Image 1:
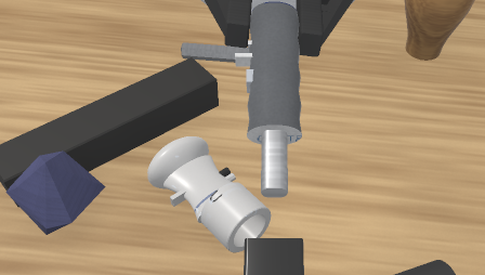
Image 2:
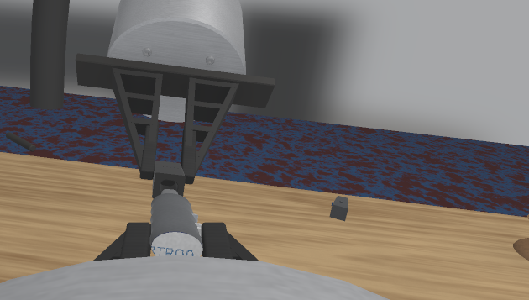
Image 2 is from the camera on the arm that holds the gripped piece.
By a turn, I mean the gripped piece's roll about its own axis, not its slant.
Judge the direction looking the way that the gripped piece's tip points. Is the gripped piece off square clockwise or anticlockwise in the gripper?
Clockwise
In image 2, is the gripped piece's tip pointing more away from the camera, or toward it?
Away
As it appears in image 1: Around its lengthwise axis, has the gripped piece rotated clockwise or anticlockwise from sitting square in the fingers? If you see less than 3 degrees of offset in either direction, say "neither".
Anticlockwise
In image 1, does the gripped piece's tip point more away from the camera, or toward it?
Toward
